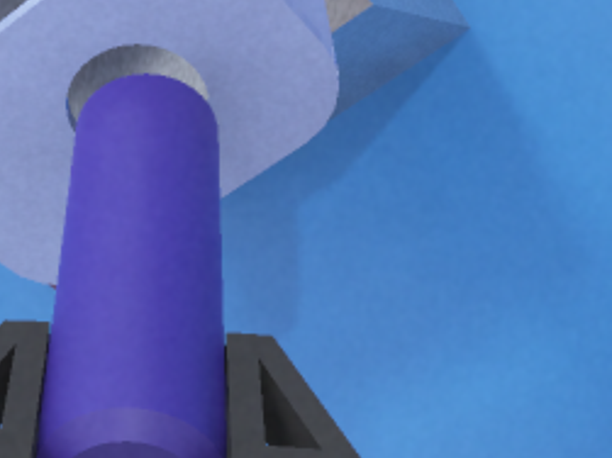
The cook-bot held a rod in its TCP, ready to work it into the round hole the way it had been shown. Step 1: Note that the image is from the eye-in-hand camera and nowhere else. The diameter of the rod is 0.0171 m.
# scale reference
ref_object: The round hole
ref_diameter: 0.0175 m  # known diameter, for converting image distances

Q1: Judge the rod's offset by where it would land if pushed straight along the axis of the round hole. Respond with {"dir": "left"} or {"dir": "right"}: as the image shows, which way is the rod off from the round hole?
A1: {"dir": "right"}
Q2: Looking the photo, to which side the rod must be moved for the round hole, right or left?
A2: Left
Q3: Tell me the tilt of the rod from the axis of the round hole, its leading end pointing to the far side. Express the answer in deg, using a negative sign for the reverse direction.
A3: 0.8
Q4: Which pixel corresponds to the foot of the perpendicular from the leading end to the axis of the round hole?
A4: (136, 116)
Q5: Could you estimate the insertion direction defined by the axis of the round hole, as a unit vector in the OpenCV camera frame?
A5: [0.09, -0.56, 0.82]
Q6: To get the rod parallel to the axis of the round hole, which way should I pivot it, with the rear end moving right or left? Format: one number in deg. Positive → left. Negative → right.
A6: -1.1
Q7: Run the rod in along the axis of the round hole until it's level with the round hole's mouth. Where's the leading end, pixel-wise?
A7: (147, 115)
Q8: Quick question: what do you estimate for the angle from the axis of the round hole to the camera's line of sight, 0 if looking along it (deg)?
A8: 32.3
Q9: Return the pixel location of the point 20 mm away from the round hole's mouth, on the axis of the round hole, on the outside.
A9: (134, 202)
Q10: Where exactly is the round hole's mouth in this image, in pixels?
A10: (137, 106)
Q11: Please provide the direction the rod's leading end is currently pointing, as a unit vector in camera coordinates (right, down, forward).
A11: [0.11, -0.55, 0.83]
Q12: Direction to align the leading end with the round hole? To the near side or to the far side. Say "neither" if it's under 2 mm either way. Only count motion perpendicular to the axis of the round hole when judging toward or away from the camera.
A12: neither
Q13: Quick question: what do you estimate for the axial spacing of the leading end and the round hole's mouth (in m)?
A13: 0.002
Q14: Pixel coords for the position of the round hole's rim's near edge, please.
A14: (138, 44)
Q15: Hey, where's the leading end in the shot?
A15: (147, 126)
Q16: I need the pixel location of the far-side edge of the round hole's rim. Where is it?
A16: (136, 164)
